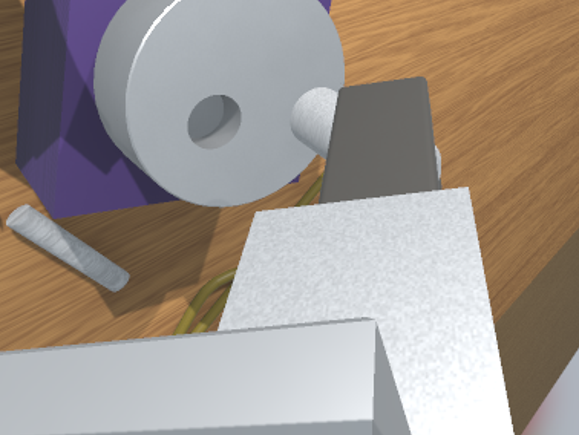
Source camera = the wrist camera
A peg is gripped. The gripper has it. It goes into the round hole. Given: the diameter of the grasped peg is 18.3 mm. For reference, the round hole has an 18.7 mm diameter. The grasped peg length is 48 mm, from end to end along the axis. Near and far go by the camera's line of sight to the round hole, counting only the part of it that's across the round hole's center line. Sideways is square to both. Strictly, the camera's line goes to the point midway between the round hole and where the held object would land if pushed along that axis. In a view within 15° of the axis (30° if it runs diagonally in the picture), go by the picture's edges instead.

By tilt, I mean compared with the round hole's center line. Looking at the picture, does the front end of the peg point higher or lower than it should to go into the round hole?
higher
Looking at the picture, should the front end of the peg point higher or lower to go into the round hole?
lower
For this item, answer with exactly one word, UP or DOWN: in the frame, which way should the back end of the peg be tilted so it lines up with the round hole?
UP
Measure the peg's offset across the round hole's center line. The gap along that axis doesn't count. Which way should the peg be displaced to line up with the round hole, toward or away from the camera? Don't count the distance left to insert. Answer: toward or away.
toward
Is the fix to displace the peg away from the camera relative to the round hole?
No
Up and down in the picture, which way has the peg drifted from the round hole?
Up
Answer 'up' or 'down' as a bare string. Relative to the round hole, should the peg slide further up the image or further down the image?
down
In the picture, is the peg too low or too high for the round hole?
It's too high in the picture.
